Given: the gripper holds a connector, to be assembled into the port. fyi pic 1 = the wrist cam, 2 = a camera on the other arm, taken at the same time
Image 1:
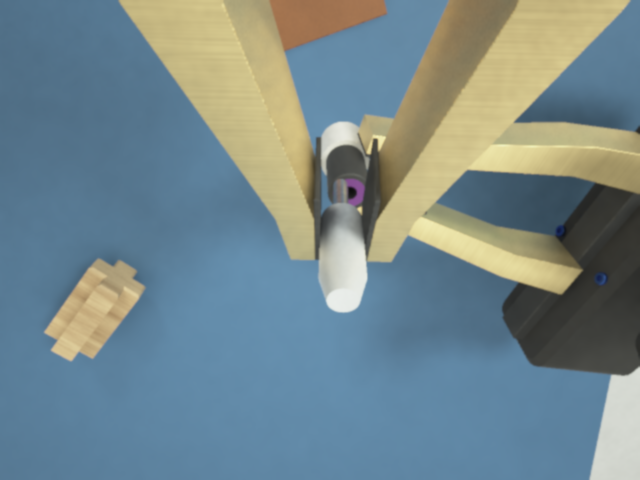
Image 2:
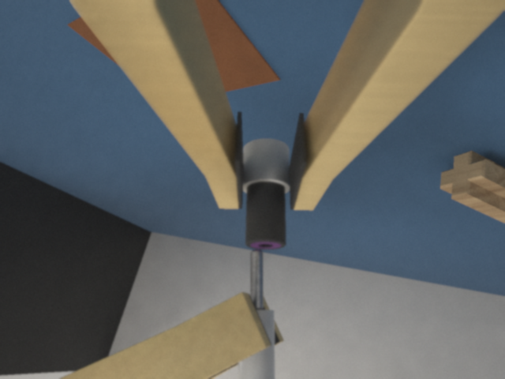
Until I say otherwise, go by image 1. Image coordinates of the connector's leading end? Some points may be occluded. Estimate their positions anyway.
[340, 183]
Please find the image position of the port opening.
[349, 193]
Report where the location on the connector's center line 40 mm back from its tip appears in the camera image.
[342, 279]
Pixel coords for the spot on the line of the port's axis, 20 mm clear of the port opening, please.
[354, 234]
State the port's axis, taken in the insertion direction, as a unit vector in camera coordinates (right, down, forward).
[-0.02, -0.61, 0.79]
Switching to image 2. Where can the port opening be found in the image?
[265, 245]
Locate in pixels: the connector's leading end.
[256, 250]
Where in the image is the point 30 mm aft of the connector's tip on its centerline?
[256, 353]
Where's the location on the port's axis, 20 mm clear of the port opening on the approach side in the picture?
[265, 313]
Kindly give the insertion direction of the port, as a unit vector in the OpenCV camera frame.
[0.02, -0.93, 0.37]
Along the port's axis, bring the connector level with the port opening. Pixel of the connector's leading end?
[256, 247]
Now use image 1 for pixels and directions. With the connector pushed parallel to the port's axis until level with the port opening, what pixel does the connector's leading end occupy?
[340, 182]
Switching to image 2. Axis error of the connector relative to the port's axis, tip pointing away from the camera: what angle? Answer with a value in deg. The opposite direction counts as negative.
-2
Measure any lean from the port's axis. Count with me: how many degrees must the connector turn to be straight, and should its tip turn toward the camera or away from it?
2 degrees, away from the camera.
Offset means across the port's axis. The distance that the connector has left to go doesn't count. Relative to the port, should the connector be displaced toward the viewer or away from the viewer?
Toward the viewer
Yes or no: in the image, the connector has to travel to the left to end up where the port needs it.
No
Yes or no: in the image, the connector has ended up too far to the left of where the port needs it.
Yes
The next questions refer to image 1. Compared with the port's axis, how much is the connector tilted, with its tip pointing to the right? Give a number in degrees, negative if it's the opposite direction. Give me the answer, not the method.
2
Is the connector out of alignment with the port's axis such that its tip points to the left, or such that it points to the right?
Right
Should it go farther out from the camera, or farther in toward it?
Farther out from the camera, 3.9 mm.
